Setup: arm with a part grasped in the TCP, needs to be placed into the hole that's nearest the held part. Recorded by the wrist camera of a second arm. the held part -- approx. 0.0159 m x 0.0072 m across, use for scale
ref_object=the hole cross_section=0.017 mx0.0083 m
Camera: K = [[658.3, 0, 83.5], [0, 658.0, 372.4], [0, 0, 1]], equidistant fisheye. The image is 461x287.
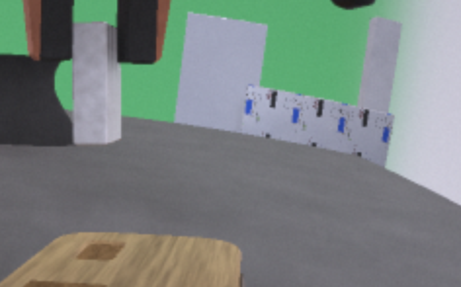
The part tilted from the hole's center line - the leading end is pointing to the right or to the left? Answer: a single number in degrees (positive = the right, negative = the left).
0

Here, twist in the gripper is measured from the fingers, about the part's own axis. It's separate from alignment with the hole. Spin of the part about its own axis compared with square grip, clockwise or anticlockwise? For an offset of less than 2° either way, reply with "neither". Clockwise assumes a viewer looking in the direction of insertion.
Clockwise
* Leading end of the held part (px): (98, 142)
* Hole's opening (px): (99, 249)
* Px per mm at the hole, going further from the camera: 1.1
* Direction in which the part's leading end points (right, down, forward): [0.02, 0.91, 0.41]
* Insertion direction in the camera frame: [0.01, 0.91, 0.41]
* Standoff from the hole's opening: 24.1 mm
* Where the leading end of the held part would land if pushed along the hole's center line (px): (99, 250)
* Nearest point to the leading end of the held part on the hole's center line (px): (99, 142)
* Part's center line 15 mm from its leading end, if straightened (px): (98, 73)
